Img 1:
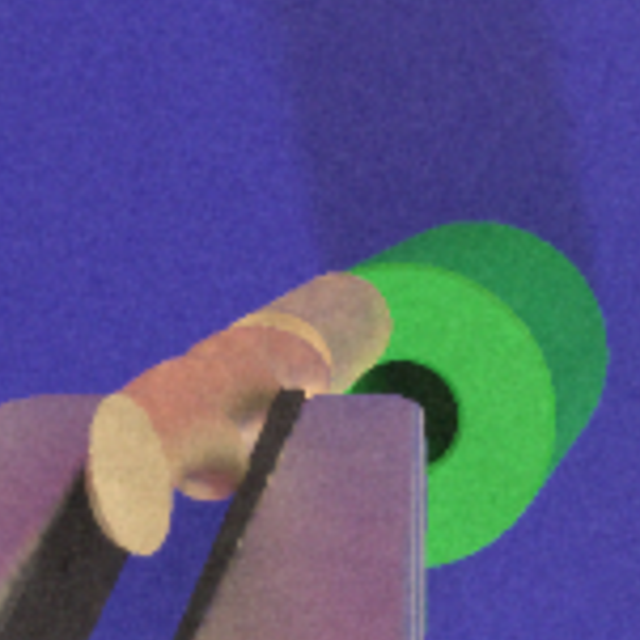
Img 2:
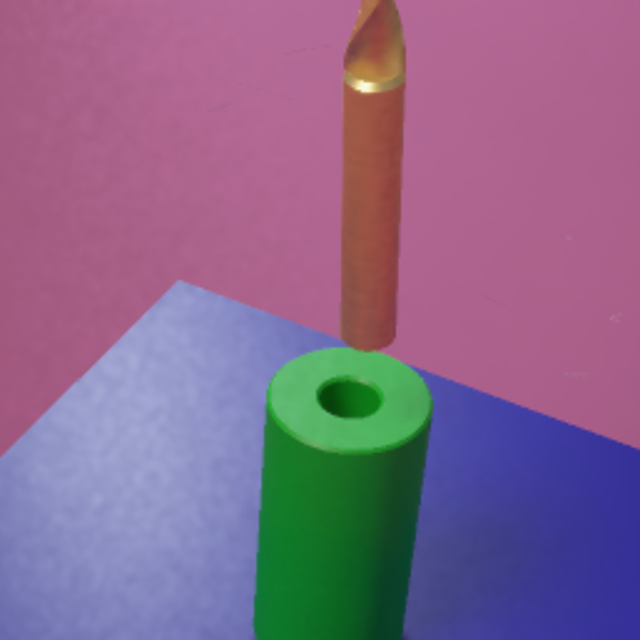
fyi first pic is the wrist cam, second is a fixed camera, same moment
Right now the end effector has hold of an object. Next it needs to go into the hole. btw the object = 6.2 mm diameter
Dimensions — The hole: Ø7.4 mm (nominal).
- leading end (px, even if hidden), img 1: [340, 324]
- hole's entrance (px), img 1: [400, 417]
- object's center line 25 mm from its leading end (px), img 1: [288, 360]
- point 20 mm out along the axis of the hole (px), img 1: [348, 462]
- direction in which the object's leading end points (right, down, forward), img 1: [-0.06, -0.07, 1.00]
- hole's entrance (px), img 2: [350, 397]
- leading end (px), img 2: [368, 338]
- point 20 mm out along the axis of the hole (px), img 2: [363, 254]
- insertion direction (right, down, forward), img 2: [-0.03, 0.66, 0.75]
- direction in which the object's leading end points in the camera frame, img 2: [0.04, 0.65, 0.76]
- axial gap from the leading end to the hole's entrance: 14.3 mm
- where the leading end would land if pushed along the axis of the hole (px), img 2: [357, 438]
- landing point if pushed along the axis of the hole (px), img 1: [377, 301]
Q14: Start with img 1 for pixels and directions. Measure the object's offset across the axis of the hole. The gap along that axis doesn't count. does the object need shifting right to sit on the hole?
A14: yes
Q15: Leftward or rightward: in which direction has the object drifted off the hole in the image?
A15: Leftward
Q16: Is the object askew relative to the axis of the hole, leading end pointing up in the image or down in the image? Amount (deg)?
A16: 1.4° down
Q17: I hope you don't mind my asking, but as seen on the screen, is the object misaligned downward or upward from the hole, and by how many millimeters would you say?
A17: Upward, 7.5 mm
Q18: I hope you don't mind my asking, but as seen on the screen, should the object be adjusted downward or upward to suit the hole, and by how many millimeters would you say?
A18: Downward, 7.5 mm
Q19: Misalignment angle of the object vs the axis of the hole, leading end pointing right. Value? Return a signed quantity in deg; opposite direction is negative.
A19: -3.6
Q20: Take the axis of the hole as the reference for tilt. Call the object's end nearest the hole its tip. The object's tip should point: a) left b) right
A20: b
